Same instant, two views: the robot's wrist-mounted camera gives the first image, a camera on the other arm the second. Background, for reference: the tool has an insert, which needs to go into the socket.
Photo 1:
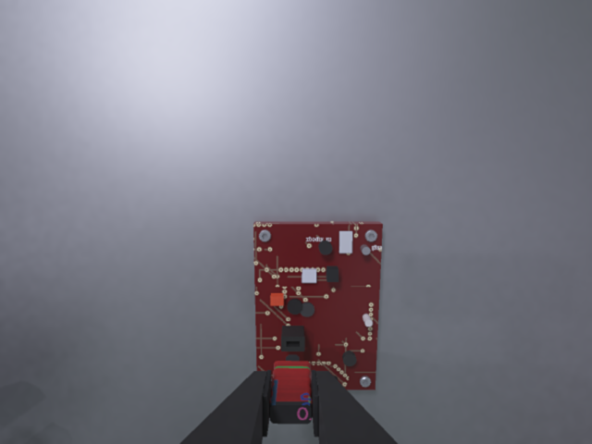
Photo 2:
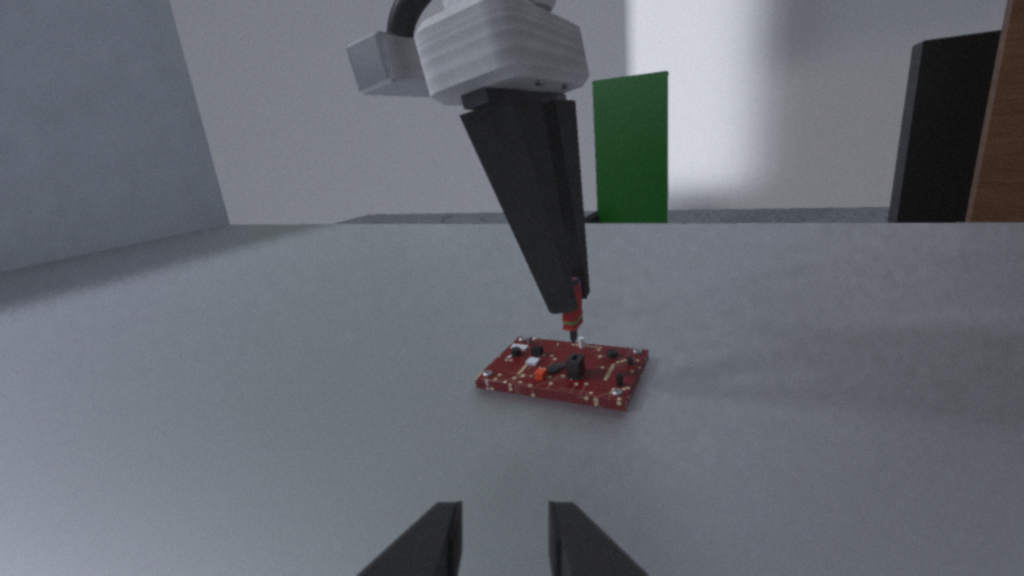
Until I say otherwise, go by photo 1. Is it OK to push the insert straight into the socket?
Yes. It's lined up and straight, so guide it straight in.
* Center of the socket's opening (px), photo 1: [292, 344]
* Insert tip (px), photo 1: [292, 356]
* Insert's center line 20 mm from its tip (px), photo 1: [291, 386]
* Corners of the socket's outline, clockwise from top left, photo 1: [286, 341], [299, 341], [299, 346], [286, 346]
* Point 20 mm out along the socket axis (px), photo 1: [292, 370]
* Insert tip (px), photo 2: [574, 341]
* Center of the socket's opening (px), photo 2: [575, 357]
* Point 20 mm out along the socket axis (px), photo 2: [573, 323]
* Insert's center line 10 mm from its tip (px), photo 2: [573, 324]
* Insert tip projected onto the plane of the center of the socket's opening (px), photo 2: [575, 357]
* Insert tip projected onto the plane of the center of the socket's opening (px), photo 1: [292, 344]
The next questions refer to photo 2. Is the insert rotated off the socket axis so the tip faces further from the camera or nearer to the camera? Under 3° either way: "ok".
ok
